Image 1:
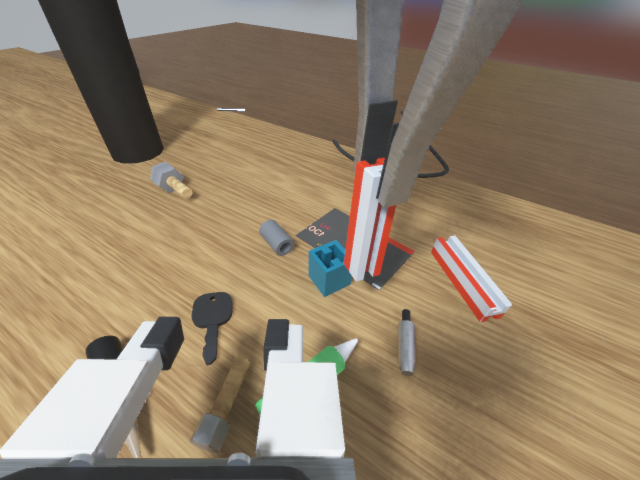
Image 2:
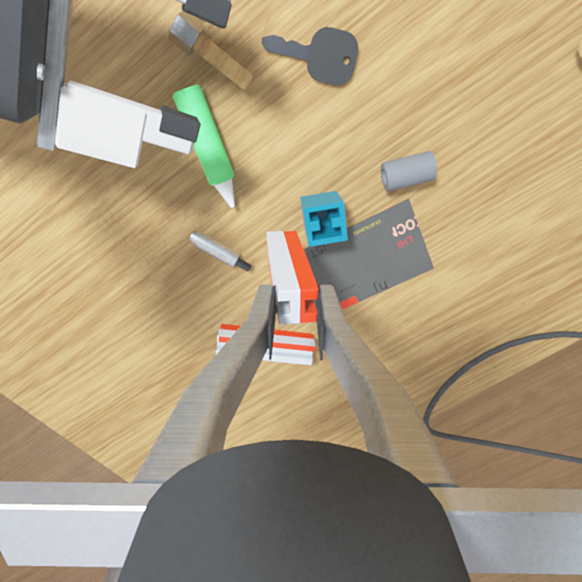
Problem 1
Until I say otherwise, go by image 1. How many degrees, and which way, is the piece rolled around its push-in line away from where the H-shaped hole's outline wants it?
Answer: 9° clockwise.
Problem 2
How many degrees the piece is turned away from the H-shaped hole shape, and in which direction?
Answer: 9° clockwise
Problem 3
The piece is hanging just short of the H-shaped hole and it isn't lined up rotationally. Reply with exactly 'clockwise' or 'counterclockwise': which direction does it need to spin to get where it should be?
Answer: counterclockwise
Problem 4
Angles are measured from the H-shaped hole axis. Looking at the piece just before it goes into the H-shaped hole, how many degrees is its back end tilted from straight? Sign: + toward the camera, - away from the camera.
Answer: -4°
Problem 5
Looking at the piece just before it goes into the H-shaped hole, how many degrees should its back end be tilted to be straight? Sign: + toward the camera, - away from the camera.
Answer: +4°
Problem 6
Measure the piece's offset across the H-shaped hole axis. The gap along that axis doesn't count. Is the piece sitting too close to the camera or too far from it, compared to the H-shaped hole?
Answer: Too close
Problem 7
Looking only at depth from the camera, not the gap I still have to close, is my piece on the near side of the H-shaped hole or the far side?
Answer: It's on the near side.
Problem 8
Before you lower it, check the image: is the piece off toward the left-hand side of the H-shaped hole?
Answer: No
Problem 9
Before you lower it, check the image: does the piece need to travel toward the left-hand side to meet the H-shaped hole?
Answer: Yes
